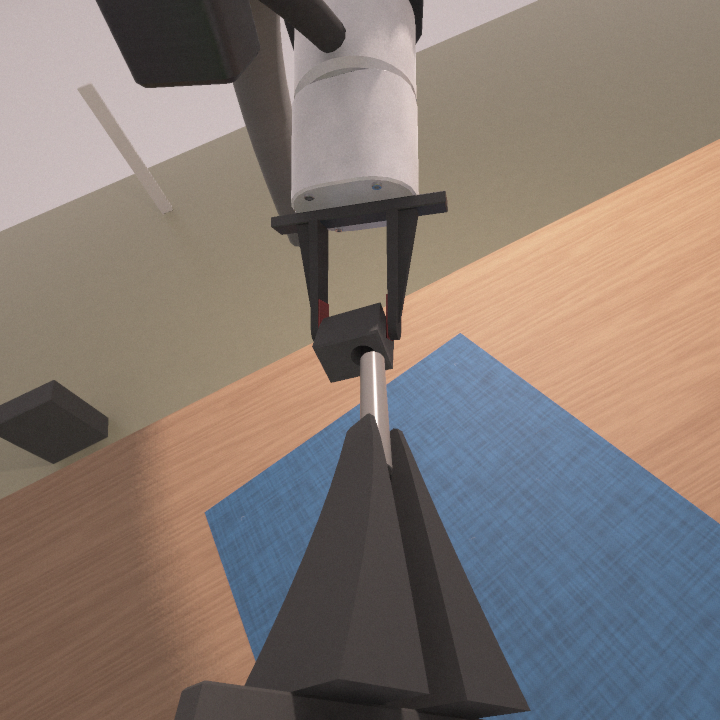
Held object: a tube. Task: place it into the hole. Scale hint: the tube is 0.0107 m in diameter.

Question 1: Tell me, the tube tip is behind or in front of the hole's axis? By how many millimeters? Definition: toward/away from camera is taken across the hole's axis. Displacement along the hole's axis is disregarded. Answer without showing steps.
6 mm in front
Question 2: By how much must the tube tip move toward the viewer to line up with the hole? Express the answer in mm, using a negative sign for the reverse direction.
-6
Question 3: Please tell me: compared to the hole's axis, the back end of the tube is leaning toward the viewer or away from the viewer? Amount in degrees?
4 degrees away
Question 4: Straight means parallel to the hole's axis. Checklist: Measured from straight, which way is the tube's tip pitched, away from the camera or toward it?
The tip is pitched 4° toward the camera.
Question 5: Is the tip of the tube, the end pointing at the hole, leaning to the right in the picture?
No
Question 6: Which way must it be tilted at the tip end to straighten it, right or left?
right
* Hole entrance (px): [363, 356]
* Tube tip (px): [372, 361]
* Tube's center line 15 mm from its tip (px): [373, 385]
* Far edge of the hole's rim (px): [362, 366]
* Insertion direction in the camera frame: [0.10, -0.59, 0.80]
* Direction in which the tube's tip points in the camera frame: [0.00, -0.65, 0.76]
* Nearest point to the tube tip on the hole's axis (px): [361, 370]
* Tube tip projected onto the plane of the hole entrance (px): [374, 347]
